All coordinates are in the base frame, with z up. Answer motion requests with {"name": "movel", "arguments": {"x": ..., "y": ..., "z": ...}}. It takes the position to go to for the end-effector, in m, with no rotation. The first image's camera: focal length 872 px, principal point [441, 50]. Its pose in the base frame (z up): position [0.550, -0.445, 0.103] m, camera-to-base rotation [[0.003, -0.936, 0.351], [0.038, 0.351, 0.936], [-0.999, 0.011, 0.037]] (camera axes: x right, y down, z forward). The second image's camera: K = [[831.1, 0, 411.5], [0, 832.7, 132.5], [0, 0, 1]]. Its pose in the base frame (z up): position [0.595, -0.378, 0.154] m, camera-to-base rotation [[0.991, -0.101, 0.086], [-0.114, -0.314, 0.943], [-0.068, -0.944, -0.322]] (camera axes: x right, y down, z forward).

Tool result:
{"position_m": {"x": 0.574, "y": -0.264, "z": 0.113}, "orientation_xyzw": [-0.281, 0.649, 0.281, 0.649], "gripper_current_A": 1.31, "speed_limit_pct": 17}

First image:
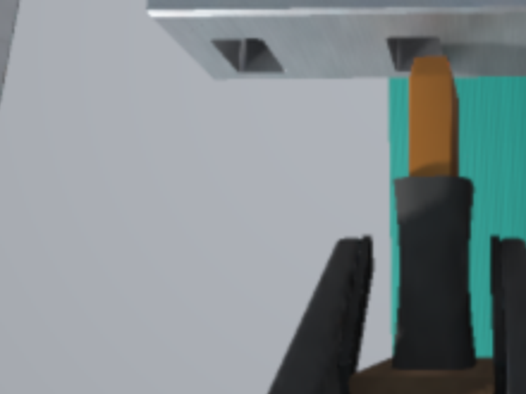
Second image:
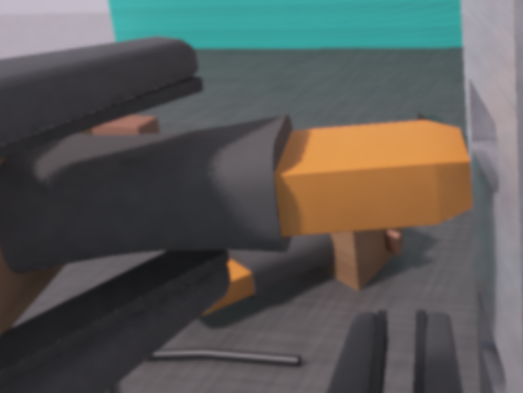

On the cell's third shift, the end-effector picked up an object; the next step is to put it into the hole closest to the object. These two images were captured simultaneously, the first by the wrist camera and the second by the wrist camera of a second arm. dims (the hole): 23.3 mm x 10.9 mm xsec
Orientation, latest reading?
[-0.281, 0.649, 0.281, 0.649]

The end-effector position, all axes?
{"x": 0.574, "y": -0.264, "z": 0.113}

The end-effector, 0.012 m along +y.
{"name": "movel", "arguments": {"x": 0.574, "y": -0.252, "z": 0.113}}
